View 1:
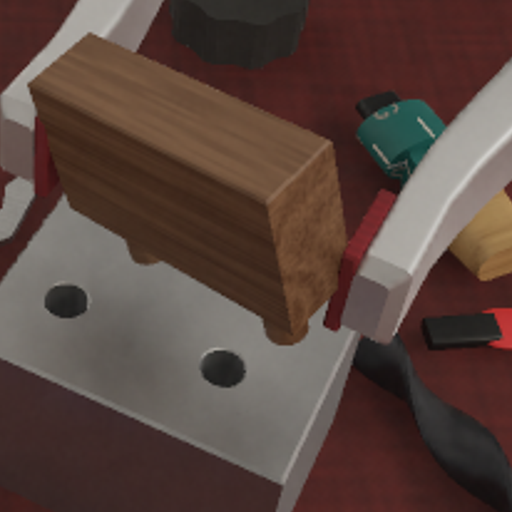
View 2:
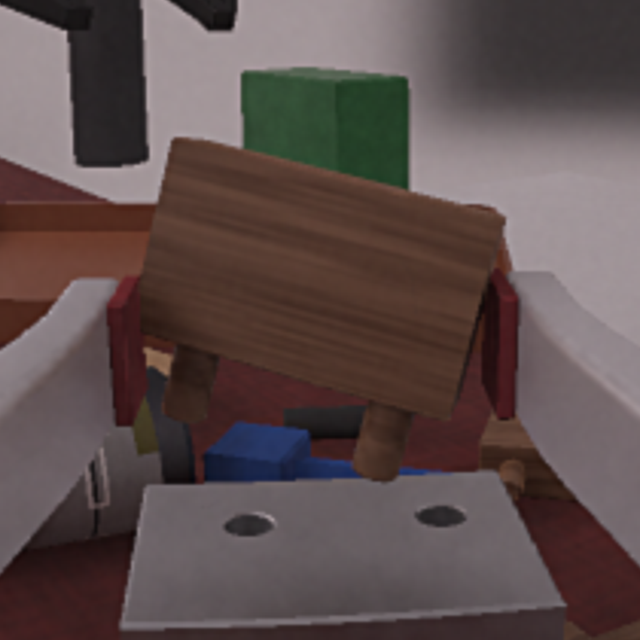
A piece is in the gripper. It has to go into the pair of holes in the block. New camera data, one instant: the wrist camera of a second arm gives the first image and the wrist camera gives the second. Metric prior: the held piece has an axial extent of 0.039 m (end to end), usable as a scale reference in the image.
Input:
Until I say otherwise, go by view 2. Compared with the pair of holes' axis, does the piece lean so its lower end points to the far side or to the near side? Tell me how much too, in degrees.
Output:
Near side, 6°
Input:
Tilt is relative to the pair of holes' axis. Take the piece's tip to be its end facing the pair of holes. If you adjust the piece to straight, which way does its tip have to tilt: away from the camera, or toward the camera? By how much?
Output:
Away from the camera, 6 degrees
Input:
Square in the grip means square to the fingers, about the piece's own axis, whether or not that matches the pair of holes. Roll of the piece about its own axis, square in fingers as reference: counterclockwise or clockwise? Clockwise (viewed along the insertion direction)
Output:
Clockwise
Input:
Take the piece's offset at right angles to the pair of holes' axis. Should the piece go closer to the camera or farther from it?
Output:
Farther
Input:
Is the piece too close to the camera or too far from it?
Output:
Too close
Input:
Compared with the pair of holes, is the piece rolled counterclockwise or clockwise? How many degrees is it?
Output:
Clockwise, 18°
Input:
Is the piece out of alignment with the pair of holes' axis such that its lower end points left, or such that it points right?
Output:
Left
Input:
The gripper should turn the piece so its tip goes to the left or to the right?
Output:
So the tip goes to the right.
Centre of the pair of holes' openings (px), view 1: [143, 332]
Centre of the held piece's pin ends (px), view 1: [216, 289]
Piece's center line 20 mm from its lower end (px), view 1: [193, 202]
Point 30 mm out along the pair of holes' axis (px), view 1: [158, 210]
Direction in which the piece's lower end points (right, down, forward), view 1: [0.23, 0.69, 0.69]
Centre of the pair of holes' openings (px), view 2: [345, 520]
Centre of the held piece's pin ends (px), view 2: [276, 446]
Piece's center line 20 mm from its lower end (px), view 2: [309, 309]
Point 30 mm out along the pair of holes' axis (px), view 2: [343, 326]
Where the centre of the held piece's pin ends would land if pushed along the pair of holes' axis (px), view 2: [279, 532]
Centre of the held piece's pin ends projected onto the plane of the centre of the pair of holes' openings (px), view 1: [206, 342]
